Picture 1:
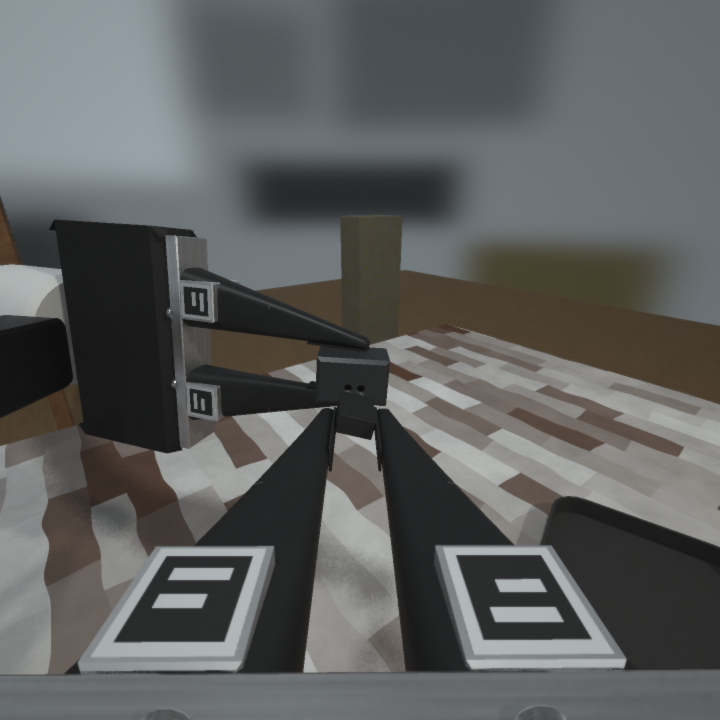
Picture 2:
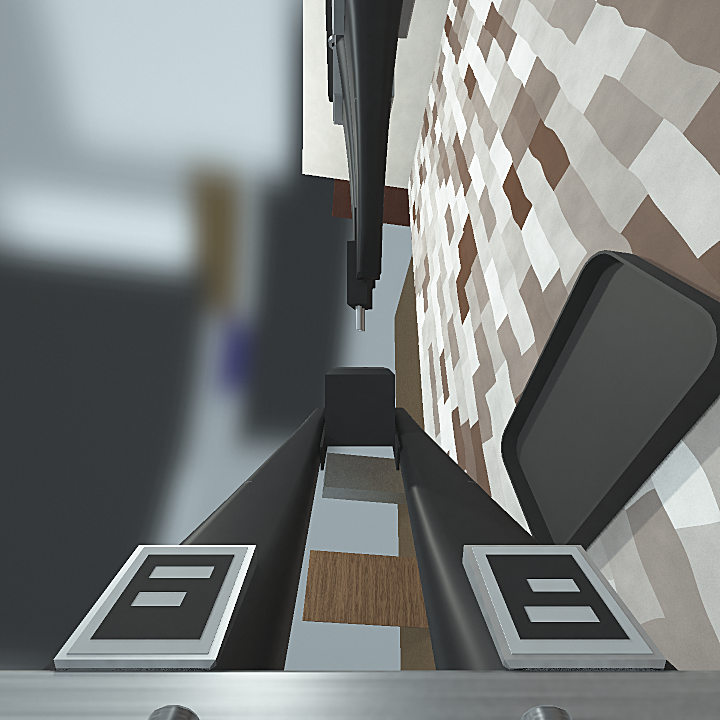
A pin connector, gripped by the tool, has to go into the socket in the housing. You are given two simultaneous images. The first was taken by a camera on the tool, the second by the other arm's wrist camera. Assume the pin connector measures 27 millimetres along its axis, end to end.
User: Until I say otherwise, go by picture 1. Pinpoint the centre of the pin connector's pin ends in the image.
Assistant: (354, 394)
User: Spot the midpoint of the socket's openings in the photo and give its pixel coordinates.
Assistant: (354, 388)
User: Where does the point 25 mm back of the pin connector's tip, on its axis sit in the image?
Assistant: (355, 425)
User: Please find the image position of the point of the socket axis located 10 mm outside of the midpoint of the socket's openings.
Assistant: (354, 398)
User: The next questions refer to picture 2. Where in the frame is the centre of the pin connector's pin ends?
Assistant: (360, 330)
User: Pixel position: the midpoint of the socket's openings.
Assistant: (367, 367)
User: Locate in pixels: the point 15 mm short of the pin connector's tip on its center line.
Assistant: (360, 282)
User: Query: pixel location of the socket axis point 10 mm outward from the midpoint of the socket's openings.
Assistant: (367, 335)
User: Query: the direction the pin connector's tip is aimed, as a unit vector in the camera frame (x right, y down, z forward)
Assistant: [0.00, 1.00, -0.01]
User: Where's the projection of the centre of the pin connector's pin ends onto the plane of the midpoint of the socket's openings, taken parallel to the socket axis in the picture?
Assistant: (360, 367)
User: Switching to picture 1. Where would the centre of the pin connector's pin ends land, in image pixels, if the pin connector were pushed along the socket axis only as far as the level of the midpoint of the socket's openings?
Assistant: (354, 383)
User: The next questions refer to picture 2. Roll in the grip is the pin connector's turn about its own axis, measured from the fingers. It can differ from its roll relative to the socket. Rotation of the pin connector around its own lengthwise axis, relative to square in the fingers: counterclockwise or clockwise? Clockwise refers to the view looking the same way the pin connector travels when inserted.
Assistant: clockwise
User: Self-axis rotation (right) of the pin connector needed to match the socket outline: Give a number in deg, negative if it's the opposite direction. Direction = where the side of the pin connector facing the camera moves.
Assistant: 11
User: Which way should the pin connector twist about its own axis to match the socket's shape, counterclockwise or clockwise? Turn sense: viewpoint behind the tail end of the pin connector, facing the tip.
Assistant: counterclockwise
